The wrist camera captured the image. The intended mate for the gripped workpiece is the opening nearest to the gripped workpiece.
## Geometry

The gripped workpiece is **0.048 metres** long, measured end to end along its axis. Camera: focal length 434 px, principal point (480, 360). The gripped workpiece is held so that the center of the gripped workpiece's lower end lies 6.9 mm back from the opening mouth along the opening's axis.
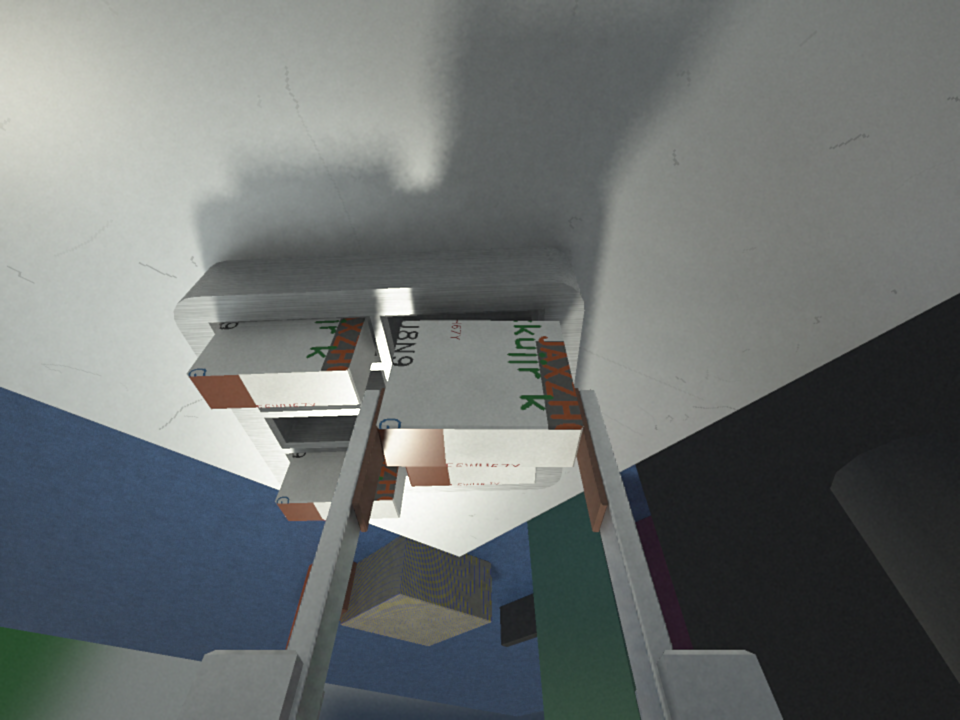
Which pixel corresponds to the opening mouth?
(464, 337)
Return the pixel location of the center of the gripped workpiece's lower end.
(480, 339)
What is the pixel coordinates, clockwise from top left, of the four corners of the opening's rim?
(386, 319), (539, 313), (536, 353), (395, 358)
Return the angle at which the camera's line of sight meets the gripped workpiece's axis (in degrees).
38°
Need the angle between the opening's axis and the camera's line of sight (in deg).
39°
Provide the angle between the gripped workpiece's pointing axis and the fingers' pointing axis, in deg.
2°
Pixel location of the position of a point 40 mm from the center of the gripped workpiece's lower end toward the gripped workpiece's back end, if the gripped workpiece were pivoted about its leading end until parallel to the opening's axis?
(481, 429)
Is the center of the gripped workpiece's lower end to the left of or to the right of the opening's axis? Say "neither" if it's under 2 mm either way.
right
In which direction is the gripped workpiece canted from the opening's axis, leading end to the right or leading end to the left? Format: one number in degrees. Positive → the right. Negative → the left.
+1
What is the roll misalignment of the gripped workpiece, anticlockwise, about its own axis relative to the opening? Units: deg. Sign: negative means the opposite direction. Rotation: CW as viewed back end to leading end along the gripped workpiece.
-3
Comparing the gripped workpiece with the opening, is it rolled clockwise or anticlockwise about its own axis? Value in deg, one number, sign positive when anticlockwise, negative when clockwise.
-3
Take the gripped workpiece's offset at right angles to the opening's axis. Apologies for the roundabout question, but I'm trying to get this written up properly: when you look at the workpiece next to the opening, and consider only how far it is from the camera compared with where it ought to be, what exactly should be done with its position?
Move it farther from the camera
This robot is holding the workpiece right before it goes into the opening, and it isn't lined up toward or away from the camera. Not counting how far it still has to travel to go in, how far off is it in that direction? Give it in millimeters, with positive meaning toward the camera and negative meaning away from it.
+4.6 mm
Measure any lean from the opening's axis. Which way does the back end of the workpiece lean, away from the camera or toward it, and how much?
Toward the camera, 2 degrees.
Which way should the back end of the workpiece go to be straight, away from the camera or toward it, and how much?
Away from the camera, 2 degrees.
